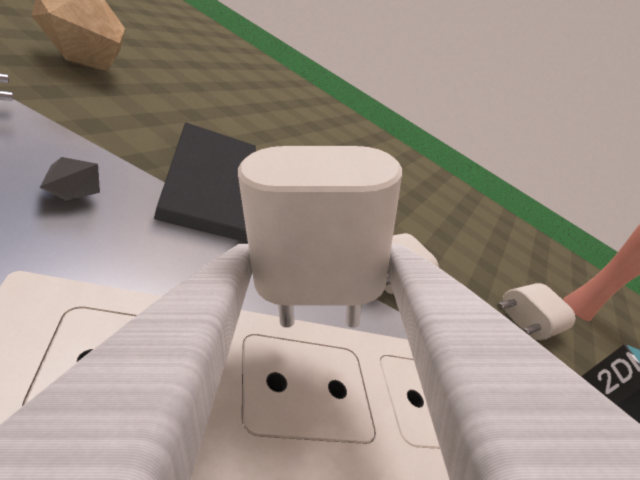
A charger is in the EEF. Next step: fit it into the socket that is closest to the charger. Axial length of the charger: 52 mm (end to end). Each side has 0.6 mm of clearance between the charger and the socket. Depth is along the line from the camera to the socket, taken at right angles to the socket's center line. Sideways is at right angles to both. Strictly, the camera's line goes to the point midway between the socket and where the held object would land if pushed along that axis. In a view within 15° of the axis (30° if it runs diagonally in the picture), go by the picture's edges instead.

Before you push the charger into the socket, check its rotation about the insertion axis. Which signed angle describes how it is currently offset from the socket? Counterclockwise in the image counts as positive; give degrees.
-8°
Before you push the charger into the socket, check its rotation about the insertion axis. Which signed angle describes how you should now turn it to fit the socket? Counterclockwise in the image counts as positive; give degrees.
+8°
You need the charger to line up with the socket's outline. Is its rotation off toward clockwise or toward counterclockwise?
It's off toward clockwise.
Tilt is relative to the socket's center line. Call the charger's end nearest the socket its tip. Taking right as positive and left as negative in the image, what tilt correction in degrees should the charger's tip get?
-19°
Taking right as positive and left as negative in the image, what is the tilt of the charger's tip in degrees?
19°
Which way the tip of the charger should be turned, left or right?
It should be turned to the left.
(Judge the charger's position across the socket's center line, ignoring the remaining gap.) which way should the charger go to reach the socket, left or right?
right
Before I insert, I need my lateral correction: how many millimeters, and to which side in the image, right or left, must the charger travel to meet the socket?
7 mm, right
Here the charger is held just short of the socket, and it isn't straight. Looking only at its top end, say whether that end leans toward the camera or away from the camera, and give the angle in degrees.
Toward the camera, 14°
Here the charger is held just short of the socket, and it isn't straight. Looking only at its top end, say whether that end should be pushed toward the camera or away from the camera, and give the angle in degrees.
Away from the camera, 14°
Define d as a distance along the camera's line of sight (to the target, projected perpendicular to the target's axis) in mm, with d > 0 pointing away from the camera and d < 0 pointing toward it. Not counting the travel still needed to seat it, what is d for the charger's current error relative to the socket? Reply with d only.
9
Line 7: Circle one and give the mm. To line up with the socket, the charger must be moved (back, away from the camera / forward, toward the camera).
Forward, toward the camera, 9 mm
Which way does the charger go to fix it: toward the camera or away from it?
Toward the camera, 9 mm.
